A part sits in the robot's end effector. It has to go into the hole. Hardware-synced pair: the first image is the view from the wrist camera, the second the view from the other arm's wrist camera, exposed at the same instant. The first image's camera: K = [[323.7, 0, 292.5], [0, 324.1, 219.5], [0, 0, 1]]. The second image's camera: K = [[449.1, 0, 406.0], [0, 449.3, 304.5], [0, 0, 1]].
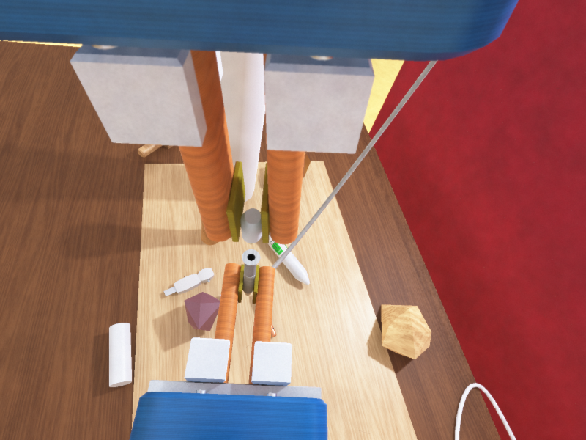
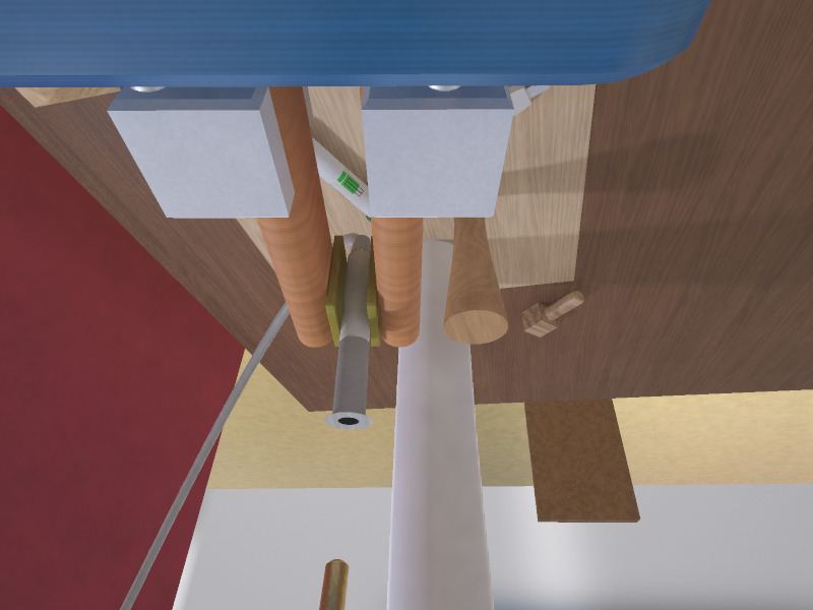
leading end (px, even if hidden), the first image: [251, 240]
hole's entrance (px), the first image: [251, 257]
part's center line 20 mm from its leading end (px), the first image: [251, 232]
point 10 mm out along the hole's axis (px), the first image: [252, 248]
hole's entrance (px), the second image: [348, 420]
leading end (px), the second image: [337, 563]
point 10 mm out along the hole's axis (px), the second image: [344, 469]
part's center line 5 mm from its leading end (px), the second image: [333, 595]
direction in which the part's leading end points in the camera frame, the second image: [0.00, -0.56, 0.83]
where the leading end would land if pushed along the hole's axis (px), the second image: [349, 412]
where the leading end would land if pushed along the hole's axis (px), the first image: [249, 265]

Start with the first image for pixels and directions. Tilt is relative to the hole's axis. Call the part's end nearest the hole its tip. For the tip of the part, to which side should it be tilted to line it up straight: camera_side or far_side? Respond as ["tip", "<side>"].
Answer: ["tip", "camera_side"]

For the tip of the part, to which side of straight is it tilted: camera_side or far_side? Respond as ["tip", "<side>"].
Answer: ["tip", "far_side"]

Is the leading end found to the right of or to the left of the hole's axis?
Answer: left

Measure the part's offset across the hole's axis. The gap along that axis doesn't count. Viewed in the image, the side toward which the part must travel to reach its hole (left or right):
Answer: Right

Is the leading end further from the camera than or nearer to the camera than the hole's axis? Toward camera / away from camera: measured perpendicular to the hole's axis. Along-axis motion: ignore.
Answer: nearer

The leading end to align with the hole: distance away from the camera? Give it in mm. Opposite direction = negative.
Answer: 5.0

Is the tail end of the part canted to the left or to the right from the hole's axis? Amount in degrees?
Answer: 0°

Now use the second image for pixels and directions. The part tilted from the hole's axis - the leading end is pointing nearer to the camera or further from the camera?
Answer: further

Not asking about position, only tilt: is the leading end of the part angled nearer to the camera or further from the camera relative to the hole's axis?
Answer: further
